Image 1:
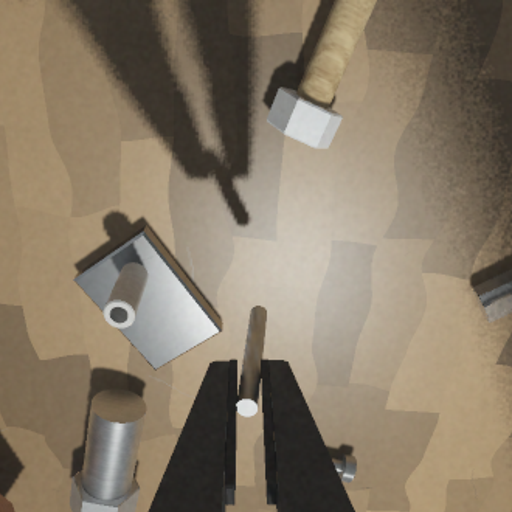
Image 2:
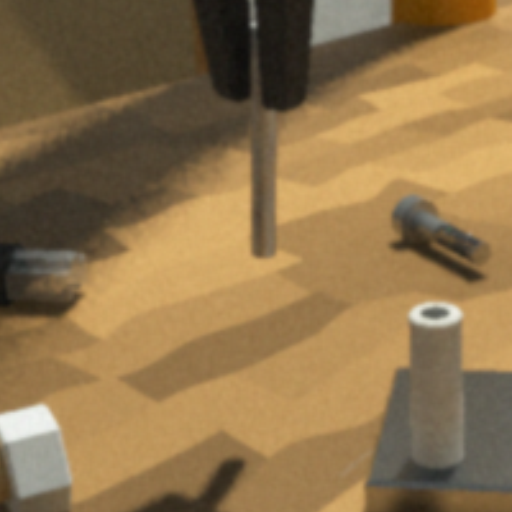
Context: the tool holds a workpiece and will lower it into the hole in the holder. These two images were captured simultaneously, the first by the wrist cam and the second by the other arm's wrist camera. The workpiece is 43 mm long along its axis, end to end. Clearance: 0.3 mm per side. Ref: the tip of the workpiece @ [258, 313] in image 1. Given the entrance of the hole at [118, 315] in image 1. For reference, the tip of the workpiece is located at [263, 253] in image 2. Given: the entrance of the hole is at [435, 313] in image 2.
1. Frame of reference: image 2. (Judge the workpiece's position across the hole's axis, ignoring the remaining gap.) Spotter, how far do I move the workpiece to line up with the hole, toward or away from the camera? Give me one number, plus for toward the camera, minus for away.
+26.1 mm
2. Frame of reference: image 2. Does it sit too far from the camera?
Yes.
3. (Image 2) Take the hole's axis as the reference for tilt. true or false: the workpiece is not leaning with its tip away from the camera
false
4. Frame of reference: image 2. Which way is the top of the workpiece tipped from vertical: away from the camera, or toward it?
toward
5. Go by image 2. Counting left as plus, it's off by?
29.4 mm
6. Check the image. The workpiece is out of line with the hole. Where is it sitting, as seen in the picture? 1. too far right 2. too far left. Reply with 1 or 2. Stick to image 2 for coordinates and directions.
2
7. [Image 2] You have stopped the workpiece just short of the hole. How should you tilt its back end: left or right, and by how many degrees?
Left, 4°
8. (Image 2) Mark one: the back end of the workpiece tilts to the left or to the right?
right
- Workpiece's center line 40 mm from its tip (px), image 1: [247, 399]
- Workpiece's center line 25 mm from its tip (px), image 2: [263, 124]
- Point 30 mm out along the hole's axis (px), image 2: [432, 141]
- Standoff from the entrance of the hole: 1.3 mm
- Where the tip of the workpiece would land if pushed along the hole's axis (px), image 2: [263, 259]
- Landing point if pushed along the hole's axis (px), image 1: [258, 311]
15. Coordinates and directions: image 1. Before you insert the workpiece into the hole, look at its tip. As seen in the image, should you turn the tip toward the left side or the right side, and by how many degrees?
The left side, 5 degrees
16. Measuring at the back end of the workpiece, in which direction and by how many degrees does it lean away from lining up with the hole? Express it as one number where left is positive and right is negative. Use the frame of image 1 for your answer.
+5°
